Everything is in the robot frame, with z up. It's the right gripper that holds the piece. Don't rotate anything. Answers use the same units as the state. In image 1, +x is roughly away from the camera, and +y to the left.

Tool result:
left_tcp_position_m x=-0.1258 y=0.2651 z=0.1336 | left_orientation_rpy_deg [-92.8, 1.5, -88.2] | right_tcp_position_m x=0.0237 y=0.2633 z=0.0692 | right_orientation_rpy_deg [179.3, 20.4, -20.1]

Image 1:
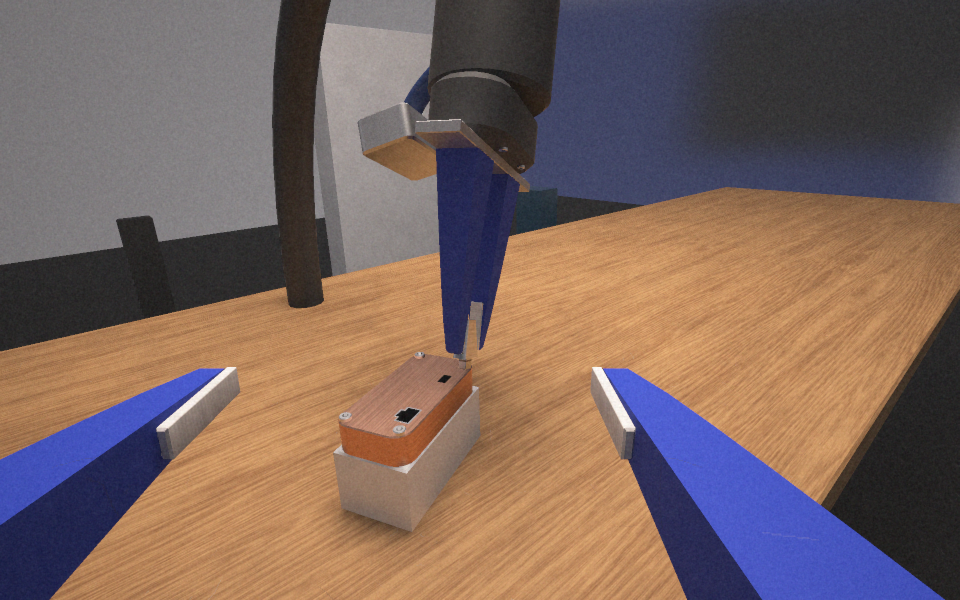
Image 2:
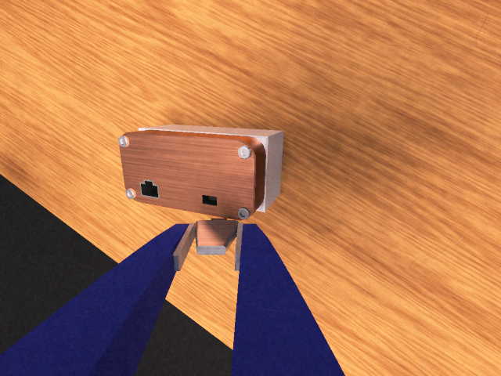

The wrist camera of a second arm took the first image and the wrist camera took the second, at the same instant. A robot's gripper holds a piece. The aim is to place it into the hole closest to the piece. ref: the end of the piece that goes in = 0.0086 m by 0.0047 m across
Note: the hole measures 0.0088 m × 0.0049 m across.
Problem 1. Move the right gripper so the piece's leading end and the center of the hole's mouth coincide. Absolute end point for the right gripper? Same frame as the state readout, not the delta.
x=0.0196 y=0.2750 z=0.0646
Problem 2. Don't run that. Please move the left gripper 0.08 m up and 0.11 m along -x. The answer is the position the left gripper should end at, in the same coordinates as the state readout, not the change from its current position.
x=-0.2358 y=0.2651 z=0.2136
